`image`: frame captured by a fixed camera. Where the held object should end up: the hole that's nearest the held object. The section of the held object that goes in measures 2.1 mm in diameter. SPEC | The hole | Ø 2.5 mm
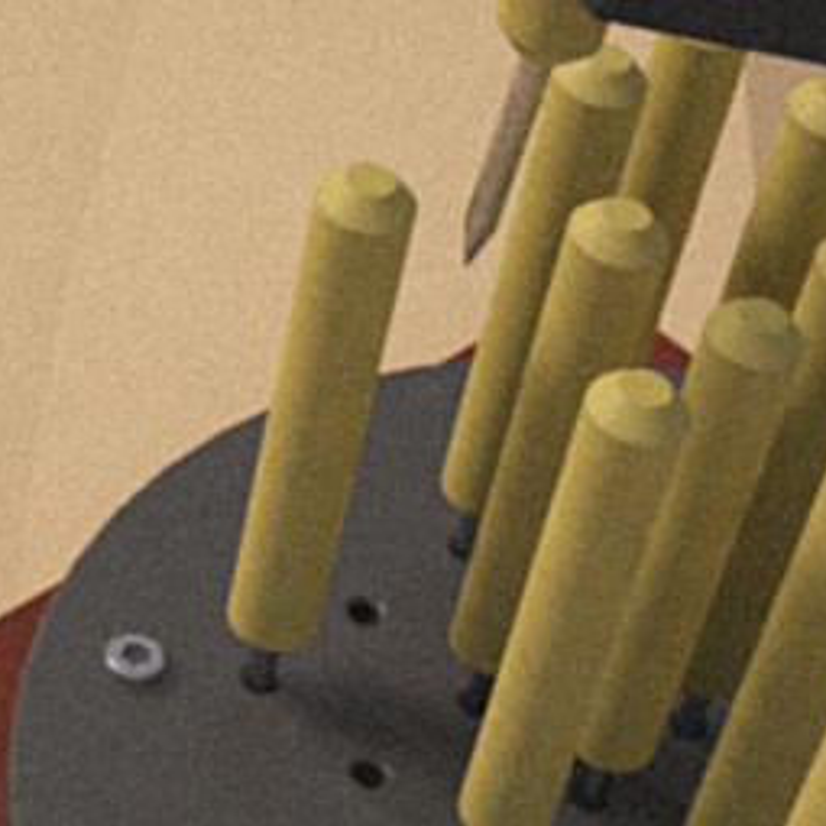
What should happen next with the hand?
Tilt the held object's rear end 4° left and 3° to the near side, pivoting on its tip. Shift the held object 2.6 mm right and 2.2 mm to the near side. Then slide it straight in.

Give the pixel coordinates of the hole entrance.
(370, 772)

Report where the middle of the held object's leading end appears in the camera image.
(466, 265)

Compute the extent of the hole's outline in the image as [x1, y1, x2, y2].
[354, 759, 387, 785]

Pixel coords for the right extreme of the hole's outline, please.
(387, 777)

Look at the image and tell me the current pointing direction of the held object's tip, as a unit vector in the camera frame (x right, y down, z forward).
[-0.26, 0.63, 0.73]

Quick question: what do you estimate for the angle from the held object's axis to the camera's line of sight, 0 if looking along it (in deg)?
56

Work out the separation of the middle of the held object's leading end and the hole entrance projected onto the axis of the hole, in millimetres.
43.7

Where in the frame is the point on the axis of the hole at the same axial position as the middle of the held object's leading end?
(501, 298)

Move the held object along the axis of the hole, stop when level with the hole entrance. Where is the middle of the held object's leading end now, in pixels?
(342, 741)
